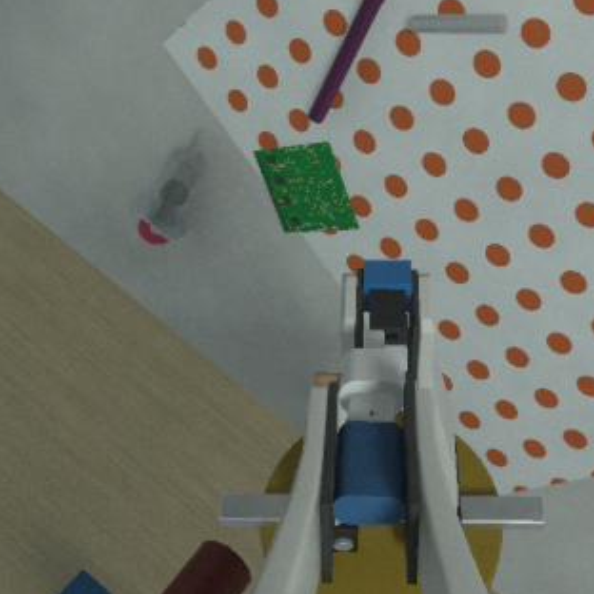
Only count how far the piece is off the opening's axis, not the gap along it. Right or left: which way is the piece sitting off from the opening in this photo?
left
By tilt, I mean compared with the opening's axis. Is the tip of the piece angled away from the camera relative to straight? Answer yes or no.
yes
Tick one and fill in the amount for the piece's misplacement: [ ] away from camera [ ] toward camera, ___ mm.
Toward camera, 1.6 mm
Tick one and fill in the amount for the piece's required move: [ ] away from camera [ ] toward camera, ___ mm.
Away from camera, 1.6 mm
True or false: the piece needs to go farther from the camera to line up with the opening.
True
